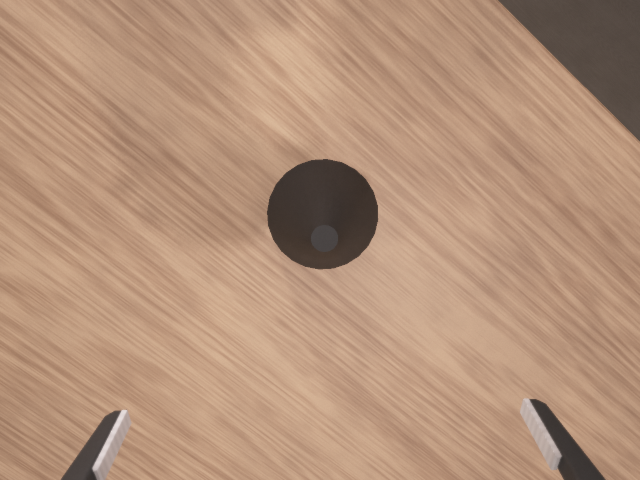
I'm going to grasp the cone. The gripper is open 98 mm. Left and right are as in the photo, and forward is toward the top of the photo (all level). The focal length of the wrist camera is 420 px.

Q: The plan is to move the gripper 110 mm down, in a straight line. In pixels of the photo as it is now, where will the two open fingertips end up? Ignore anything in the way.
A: [225, 283] and [418, 278]

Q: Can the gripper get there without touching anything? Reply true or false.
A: true

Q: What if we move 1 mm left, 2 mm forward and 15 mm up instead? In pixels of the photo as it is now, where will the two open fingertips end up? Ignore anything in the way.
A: [92, 450] and [548, 437]
